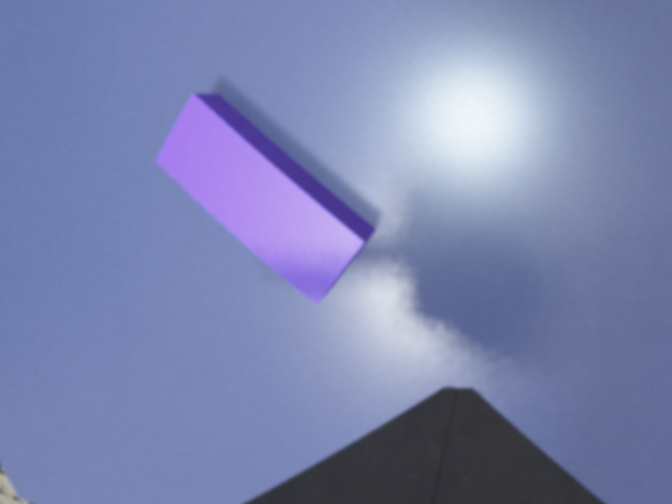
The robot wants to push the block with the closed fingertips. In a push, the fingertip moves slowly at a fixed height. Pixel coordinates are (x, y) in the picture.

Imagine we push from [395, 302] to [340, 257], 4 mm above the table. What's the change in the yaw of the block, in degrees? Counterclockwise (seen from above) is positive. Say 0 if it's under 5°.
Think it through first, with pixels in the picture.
In the picture, it goes mostly left.
The center of mass is at [261, 194].
The push's line passes through the center of mass.
Pushing left, through the center of mass, slides it with almost no turn.
Answer: 0
